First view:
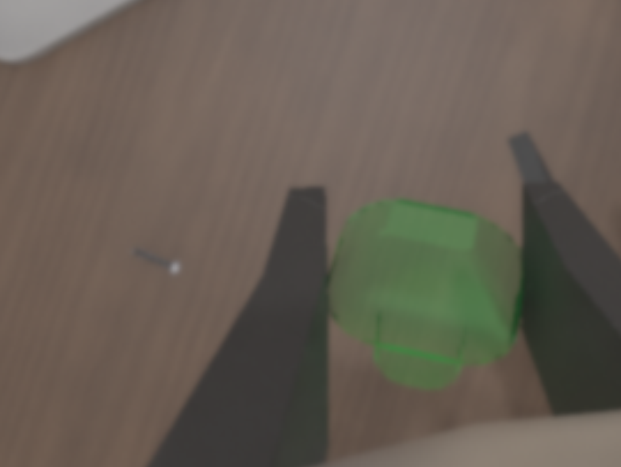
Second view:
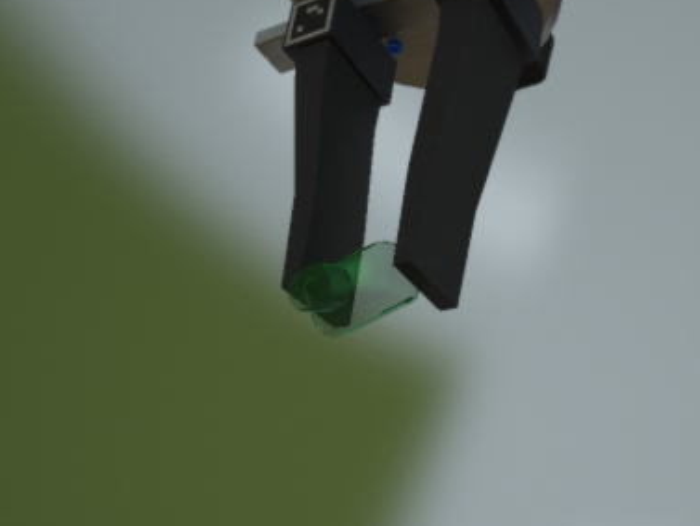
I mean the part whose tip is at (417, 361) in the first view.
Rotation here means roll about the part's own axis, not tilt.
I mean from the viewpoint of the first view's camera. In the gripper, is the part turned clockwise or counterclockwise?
clockwise
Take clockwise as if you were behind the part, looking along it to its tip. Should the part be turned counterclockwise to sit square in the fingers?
yes
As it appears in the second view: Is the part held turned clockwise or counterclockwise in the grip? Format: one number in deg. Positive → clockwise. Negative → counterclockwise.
-14
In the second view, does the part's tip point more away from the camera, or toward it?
toward
